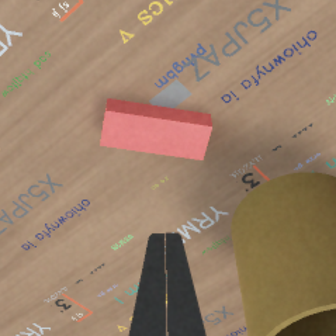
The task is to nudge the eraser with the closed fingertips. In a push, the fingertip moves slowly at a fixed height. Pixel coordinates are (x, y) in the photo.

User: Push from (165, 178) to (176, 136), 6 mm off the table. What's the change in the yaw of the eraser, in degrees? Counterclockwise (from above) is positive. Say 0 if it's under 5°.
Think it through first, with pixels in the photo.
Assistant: In the photo, it goes mostly up.
The center of mass is at (155, 129).
The push's line passes right of the center of mass.
Pushing up, right of the center of mass, turns it counterclockwise.
Answer: 20
